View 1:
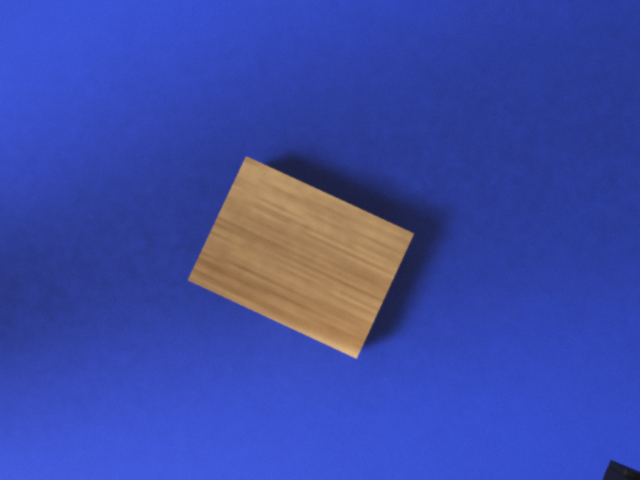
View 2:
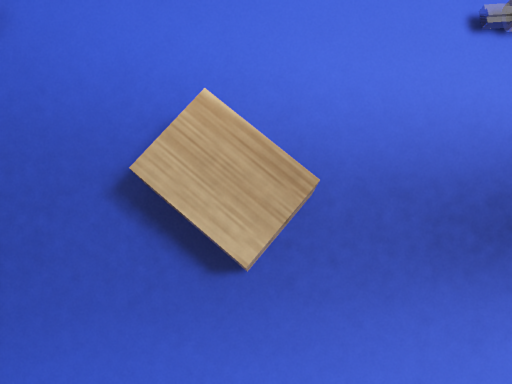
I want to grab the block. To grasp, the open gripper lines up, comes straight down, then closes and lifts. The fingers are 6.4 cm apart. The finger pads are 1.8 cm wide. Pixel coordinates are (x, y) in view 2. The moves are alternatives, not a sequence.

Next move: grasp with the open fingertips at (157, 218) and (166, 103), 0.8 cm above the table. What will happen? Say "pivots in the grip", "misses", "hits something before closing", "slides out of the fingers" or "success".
slides out of the fingers

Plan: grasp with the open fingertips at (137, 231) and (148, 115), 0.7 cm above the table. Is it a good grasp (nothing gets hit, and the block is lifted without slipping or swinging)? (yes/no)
no

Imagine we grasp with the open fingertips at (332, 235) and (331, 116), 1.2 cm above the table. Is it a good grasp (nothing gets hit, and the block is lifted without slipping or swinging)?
No

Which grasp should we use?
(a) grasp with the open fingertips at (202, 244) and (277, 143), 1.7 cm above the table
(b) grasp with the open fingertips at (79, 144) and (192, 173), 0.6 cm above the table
(a)

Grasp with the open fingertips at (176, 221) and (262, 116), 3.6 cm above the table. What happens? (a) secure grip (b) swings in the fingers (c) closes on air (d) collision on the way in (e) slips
c

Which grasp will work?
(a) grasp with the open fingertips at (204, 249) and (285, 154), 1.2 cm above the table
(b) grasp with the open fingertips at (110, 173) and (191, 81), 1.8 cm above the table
(a)

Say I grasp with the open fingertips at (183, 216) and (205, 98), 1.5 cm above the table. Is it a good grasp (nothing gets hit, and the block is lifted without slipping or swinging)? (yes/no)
no
